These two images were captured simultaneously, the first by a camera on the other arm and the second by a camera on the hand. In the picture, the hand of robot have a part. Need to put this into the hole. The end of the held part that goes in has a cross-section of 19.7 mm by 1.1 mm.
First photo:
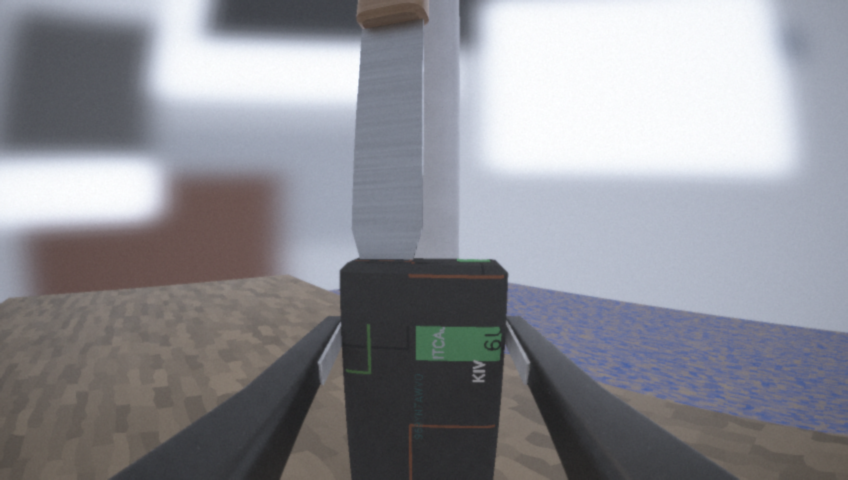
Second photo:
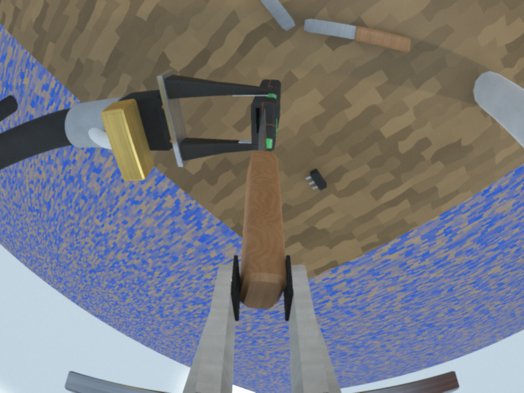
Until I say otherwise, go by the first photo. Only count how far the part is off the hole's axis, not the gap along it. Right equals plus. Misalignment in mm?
-3.2 mm
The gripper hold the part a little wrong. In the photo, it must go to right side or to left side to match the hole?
Right side
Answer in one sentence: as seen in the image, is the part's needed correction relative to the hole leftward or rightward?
Its needed correction is rightward.
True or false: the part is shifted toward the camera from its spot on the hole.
False
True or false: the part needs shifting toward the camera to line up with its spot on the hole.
True
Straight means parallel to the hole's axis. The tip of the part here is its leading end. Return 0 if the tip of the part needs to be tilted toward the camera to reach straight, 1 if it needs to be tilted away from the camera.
1
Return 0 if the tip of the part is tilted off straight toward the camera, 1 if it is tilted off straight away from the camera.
0
